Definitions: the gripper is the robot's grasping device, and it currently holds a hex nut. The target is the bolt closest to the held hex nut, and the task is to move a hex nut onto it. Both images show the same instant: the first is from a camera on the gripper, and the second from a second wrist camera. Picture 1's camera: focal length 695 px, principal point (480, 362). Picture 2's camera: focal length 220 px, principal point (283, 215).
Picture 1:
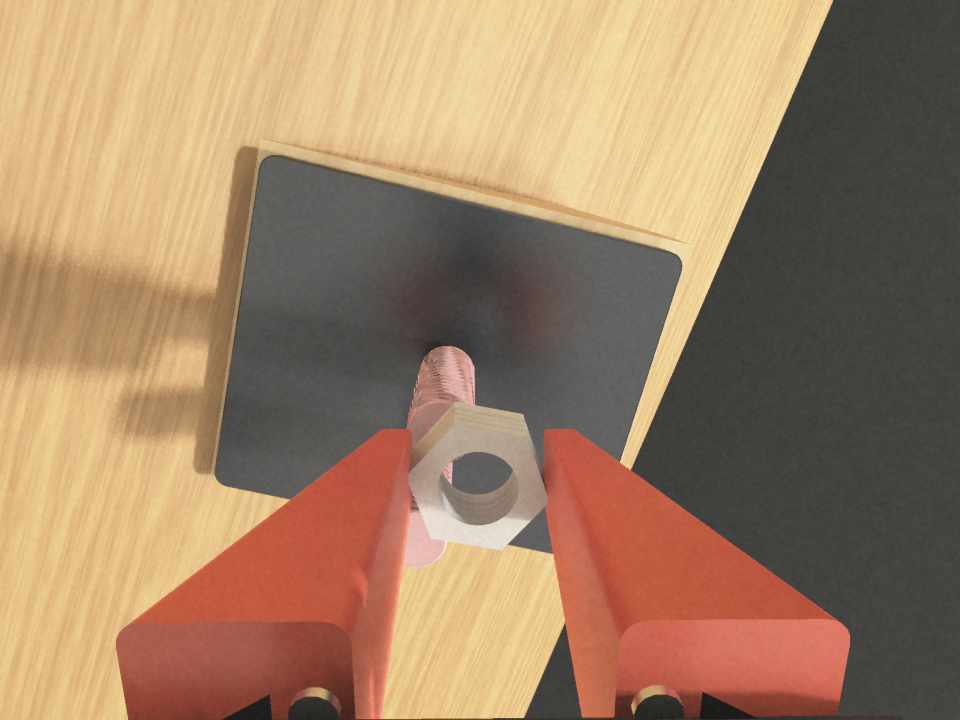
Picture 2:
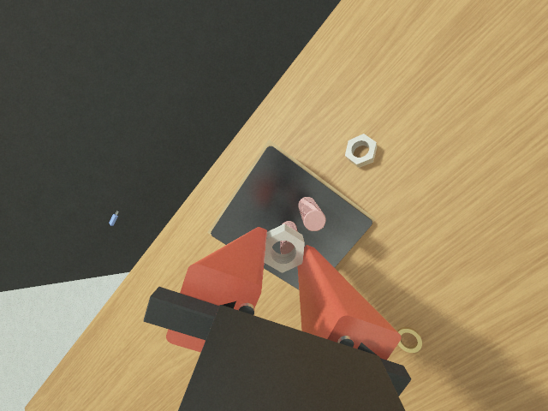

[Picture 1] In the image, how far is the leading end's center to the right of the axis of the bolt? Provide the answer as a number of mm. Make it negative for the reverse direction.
+9
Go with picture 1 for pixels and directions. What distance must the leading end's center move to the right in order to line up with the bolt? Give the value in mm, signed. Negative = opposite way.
-9
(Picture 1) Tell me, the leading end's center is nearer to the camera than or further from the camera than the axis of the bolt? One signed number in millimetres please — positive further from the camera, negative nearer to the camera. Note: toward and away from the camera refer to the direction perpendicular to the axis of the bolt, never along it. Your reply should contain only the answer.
+5
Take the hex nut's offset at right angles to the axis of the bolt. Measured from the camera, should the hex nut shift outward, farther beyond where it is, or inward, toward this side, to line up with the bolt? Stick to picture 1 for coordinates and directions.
Inward
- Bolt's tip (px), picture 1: (440, 433)
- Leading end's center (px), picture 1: (477, 461)
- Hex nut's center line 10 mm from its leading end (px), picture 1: (478, 481)
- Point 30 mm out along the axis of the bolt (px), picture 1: (433, 495)
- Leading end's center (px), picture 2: (283, 243)
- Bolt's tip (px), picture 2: (291, 251)
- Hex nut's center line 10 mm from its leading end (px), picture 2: (283, 249)
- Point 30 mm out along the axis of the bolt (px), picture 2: (293, 273)
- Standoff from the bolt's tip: 4 mm
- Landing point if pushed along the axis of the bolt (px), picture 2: (283, 241)
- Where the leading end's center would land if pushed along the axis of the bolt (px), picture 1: (477, 453)
